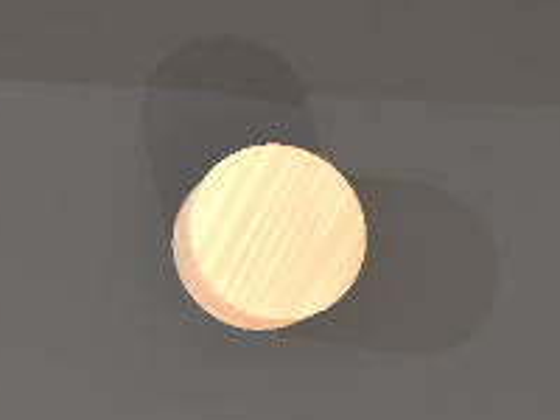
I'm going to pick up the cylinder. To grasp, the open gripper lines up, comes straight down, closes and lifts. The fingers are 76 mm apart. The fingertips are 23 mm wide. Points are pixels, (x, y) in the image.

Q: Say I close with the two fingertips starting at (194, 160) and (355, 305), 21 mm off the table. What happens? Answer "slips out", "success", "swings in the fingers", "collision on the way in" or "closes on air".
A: success
